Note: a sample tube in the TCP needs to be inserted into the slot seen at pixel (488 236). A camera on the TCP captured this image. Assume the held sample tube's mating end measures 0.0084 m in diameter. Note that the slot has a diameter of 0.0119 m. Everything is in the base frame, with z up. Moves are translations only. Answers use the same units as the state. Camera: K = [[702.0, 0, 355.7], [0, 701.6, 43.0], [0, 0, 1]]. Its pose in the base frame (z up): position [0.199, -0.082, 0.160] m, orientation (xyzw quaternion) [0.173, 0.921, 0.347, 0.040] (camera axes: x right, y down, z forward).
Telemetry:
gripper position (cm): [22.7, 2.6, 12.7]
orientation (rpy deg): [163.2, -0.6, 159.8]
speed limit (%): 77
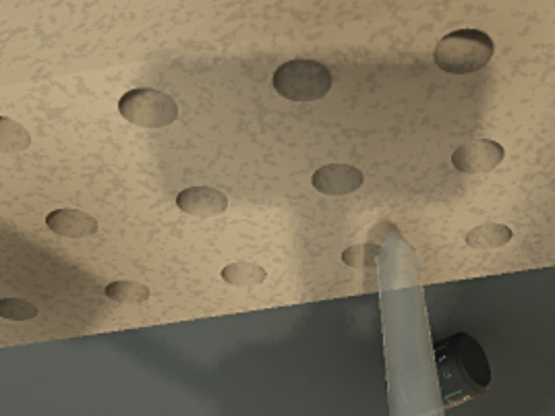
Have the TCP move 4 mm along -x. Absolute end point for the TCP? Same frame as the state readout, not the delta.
[22.3, 2.6, 12.7]

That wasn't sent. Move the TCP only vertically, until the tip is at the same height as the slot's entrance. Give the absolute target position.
[22.7, 2.6, 11.2]
